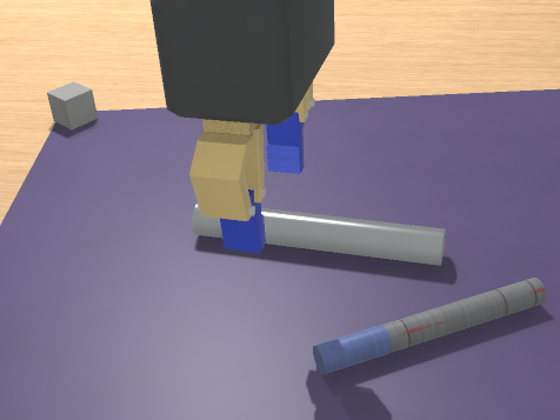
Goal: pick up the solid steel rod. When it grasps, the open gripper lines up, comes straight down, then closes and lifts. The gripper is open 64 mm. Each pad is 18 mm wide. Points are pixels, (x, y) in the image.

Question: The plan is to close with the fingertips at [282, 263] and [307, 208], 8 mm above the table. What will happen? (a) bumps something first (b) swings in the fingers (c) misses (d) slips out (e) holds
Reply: e
